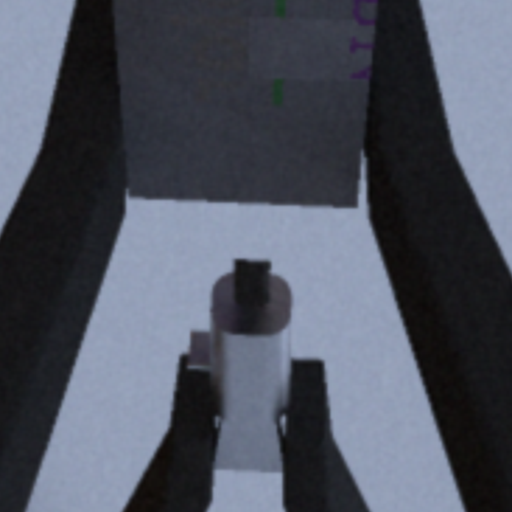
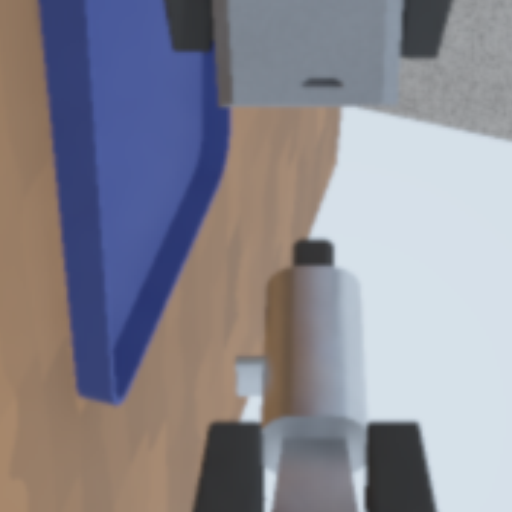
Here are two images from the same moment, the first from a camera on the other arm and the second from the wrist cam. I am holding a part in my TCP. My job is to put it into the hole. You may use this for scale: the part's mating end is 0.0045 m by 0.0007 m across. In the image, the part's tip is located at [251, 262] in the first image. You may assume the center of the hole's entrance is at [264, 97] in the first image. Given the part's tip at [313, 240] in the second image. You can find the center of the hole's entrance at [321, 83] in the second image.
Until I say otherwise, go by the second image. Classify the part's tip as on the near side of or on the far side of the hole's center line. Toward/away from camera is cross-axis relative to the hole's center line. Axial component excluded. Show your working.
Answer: The second image: tip at [313, 240], hole at [321, 83]
The first image: tip at [251, 262], hole at [264, 97]
Let g be the gap along the axis, d the offset away from the second image's camera, and s the offset to the right in the second image
s ≈ -1.1 mm
In the second image it looks 17.0 mm out along the axis: 0.61 g + 0.79 d = 17.0
In the first image it looks 19.5 mm out along the axis: 0.66 g - 0.75 d + 0.02 s = 19.5
Solving: g = 28.8 mm, d = -0.7 mm
Final answer: Near side
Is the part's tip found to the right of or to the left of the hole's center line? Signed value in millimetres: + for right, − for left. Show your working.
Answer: Tip at [313, 240], hole at [321, 83]
Gap along the axis ≈ 28.9 mm
Pushed straight in, it lands at [312, 77]
Its miss has a component of 8.9 px left
Scale that way ≈ 8.2 px/mm
Offset = 8.9 / 8.2 = 1.1 mm
Final answer: -1.1
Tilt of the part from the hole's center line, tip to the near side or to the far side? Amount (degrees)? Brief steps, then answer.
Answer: Tip at [313, 240]
30 mm back along its center line: [314, 453]
If it were straight, that would be at [314, 453]
The difference has a component of 0.0 px to the far side
At about 6.4 px/mm, that's 0.0 / 6.4 = 0.0 mm
Its tail end leans asin(0.0 / 30) = 0° that way
Final answer: 0°
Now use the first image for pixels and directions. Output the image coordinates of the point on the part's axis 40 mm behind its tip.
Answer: [249, 430]
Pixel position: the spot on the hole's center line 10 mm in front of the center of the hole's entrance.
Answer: [263, 157]
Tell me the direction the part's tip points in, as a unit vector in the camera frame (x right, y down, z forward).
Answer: [-0.01, -0.71, -0.70]
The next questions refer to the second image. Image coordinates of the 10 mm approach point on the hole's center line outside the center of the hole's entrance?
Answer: [322, 135]
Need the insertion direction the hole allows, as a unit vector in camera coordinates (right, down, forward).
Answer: [-0.01, -0.77, 0.64]
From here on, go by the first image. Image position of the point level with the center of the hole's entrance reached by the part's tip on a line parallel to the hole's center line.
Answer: [254, 103]
